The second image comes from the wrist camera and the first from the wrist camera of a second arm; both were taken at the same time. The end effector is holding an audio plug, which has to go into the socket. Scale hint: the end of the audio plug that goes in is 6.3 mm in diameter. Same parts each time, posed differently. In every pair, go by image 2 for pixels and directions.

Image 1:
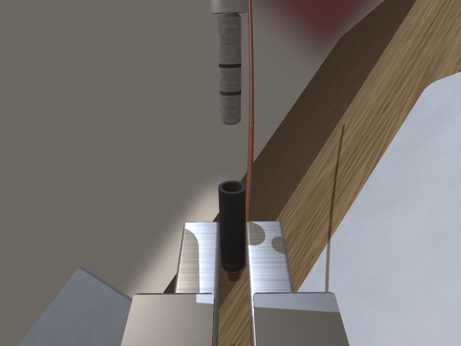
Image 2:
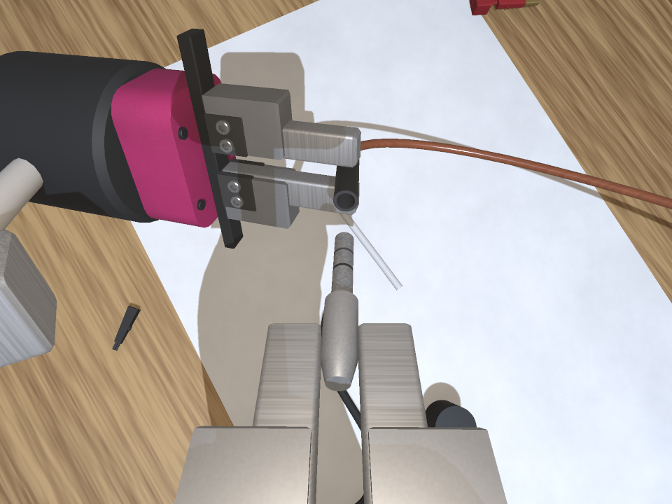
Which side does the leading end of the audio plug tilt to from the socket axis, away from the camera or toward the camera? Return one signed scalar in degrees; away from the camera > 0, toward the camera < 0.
0
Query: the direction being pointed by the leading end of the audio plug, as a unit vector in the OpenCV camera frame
[0.05, -0.65, 0.76]

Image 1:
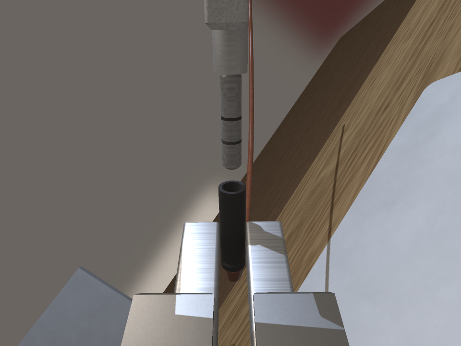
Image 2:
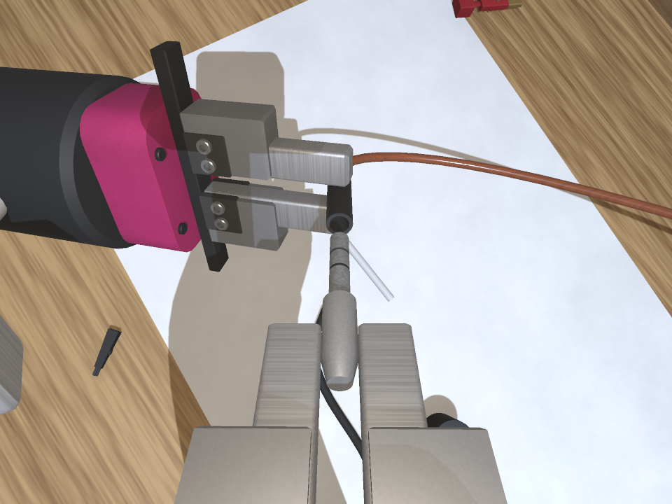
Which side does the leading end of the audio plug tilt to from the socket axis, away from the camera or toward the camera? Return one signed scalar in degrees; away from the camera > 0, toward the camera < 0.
0
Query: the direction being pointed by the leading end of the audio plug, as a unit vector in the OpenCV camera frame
[0.01, -0.65, 0.76]

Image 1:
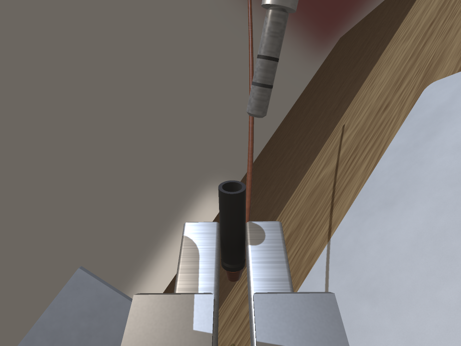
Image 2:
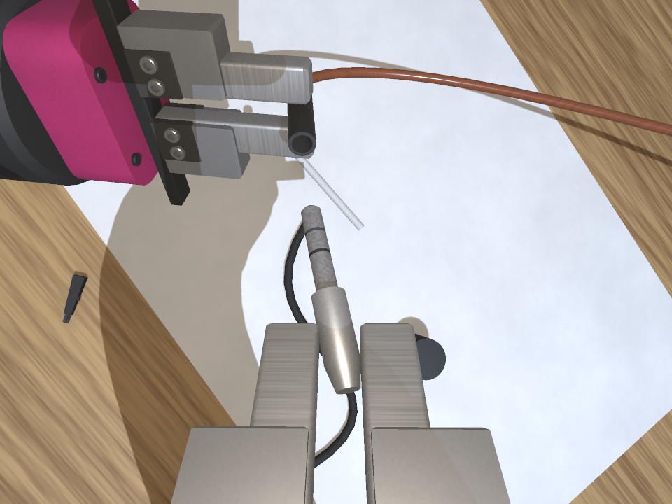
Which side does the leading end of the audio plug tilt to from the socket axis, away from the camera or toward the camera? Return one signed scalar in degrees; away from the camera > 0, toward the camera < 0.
-11
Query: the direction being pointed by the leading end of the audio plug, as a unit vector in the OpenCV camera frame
[-0.19, -0.85, 0.49]

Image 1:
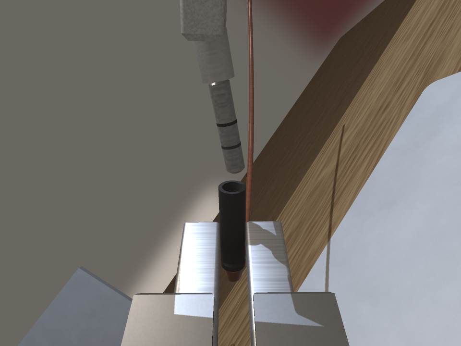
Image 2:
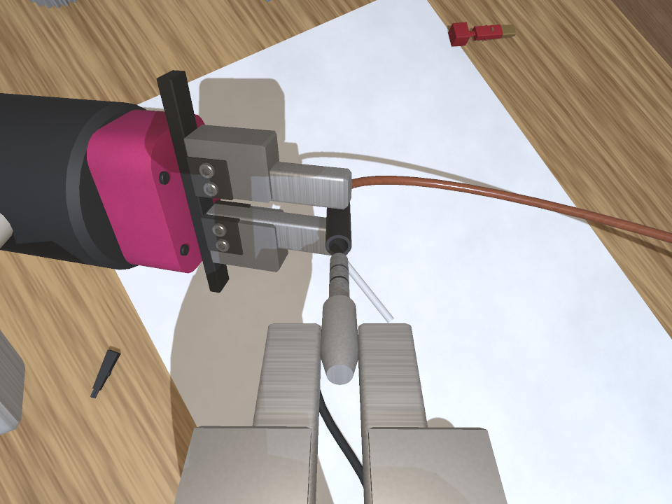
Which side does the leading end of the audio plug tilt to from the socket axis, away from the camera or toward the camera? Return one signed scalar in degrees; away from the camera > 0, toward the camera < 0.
10
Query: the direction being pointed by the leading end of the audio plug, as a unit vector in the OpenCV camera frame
[0.01, -0.47, 0.88]
